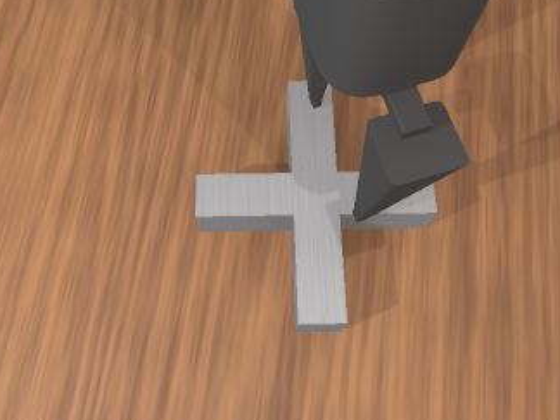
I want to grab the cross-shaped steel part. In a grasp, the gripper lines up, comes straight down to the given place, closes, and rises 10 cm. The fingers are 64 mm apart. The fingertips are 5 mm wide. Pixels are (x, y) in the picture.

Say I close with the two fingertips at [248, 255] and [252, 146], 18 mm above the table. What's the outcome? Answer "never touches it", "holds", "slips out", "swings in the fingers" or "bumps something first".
swings in the fingers
